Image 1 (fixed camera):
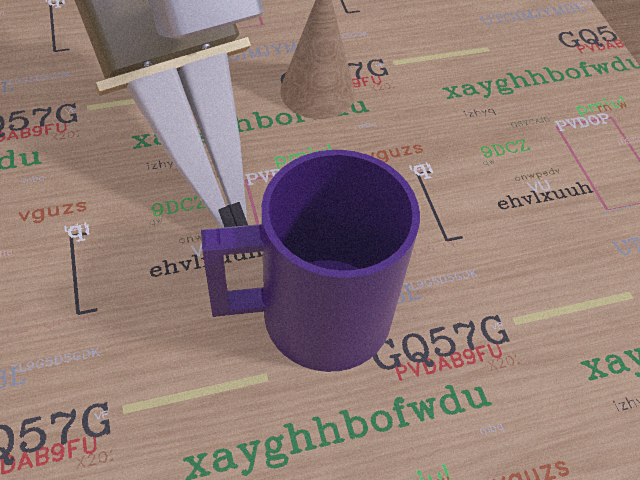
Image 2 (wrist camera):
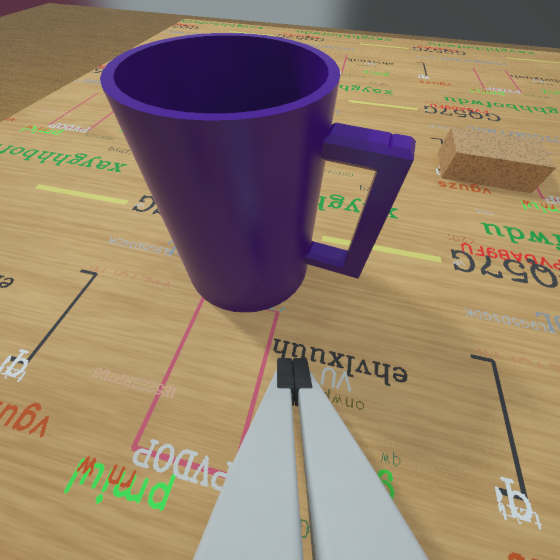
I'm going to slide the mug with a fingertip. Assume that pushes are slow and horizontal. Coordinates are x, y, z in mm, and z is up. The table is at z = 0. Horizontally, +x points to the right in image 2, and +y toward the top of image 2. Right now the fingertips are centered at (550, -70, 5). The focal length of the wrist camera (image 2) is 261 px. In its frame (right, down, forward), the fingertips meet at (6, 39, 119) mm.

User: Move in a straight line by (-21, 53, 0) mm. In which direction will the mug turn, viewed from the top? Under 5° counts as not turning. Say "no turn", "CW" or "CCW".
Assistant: CW
